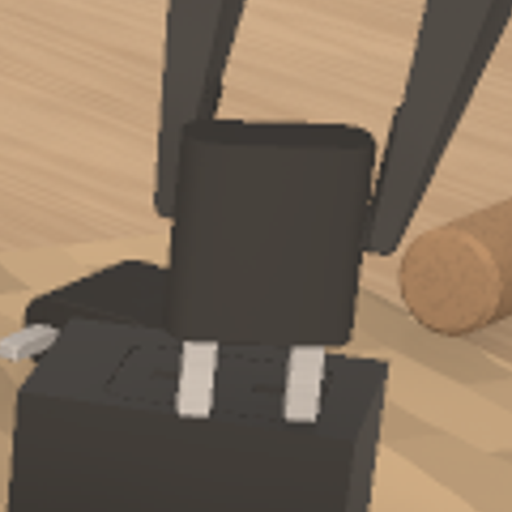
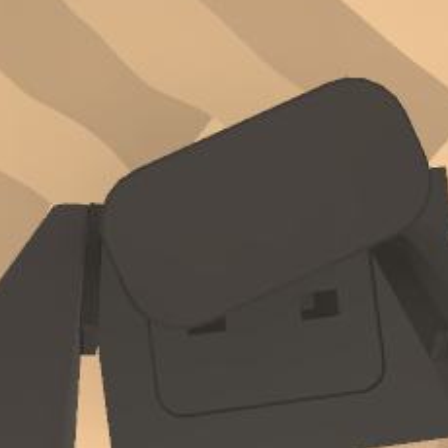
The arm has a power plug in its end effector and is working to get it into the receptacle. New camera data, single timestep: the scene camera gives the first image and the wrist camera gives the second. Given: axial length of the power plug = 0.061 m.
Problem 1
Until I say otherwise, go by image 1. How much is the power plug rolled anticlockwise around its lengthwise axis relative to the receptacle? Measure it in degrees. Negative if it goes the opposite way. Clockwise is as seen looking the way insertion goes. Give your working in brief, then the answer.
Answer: Across its tip, its midline runs from (177, 413) to (314, 418)
Matched to the receptacle, that would run from (178, 406) to (314, 426)
So it's rolled about 17° anticlockwise
Answer: 17
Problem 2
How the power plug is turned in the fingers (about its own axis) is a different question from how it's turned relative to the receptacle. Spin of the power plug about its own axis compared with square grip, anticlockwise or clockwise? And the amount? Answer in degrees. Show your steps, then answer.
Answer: Across its tip, its midline runs from (177, 413) to (314, 418)
Square in the fingers, that would run from (180, 403) to (311, 429)
So it's rolled about 26° anticlockwise
Answer: 26° anticlockwise
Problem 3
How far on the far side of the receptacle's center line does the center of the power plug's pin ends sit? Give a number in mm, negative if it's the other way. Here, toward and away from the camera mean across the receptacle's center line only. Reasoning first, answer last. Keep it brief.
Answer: Tip at (245, 416), receptacle at (219, 382)
Gap along the axis ≈ 0.2 mm
Pushed straight in, it lands at (245, 416)
Its miss has a component of 31.6 px nearer to the camera
Scale that way ≈ 1.63 px/mm
Offset = 31.6 / 1.63 = 19.4 mm
Answer: -19.4
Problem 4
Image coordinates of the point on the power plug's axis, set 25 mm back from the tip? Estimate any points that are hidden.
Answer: (258, 303)
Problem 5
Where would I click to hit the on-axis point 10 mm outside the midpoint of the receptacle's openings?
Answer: (224, 338)
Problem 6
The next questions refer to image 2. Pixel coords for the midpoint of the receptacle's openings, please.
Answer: (262, 312)
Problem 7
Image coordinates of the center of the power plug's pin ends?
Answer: (205, 222)
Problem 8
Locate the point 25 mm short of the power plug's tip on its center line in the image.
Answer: (223, 216)
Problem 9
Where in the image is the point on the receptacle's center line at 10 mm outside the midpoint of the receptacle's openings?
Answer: (273, 316)
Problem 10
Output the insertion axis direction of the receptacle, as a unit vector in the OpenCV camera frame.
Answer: [-0.04, 0.01, 1.00]
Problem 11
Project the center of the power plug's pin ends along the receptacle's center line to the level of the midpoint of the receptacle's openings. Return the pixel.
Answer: (205, 222)
